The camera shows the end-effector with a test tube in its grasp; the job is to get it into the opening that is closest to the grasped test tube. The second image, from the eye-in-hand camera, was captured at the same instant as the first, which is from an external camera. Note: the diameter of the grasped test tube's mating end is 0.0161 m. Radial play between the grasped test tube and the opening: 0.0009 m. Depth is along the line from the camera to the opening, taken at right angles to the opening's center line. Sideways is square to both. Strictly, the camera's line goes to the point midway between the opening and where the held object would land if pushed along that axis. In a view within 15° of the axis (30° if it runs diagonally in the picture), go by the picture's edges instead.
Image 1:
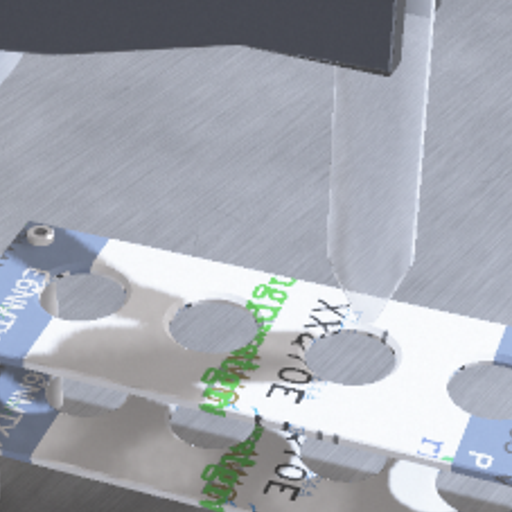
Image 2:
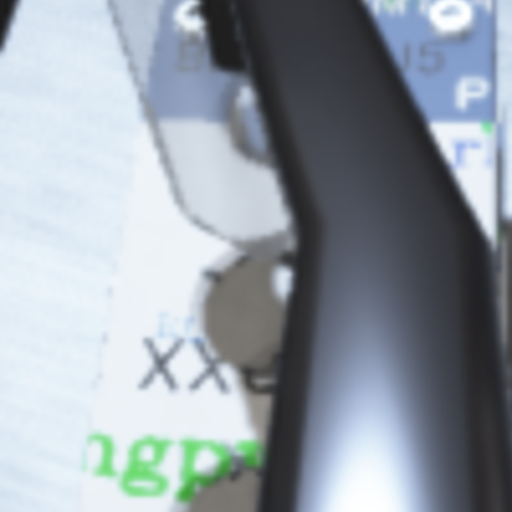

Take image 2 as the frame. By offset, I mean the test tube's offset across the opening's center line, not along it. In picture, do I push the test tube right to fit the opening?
No
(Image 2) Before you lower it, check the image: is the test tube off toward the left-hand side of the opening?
No
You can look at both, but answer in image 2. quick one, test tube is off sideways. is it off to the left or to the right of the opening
to the right
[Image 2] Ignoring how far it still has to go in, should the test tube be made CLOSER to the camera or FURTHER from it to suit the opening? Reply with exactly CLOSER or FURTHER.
CLOSER
